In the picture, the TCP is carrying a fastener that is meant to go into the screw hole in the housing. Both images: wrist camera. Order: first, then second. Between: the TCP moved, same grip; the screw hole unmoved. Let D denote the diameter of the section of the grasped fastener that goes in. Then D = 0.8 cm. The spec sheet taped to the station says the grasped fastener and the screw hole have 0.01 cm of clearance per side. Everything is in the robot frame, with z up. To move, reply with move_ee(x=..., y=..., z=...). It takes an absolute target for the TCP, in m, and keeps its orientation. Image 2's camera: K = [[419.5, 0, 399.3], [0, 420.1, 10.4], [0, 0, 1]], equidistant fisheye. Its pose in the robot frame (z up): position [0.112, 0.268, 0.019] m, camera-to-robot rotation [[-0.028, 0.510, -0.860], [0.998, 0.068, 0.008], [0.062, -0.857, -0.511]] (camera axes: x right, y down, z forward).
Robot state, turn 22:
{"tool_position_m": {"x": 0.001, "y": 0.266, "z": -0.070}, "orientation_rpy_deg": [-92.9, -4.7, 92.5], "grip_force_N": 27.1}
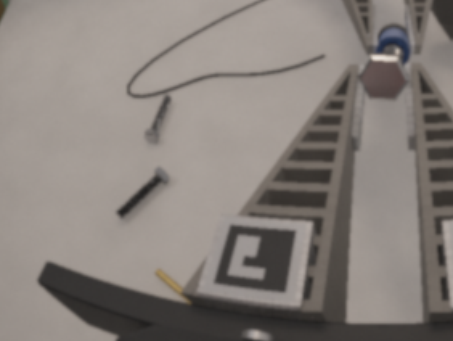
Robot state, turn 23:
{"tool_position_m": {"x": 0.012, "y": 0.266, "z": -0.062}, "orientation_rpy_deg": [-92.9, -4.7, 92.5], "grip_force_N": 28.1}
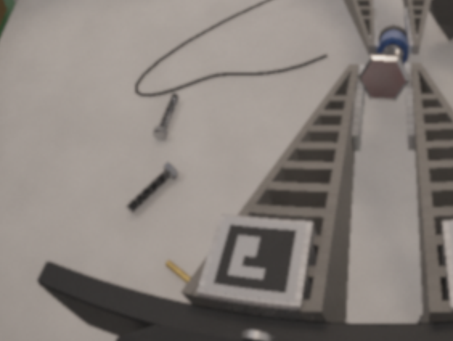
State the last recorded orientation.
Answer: [-92.9, -4.7, 92.5]
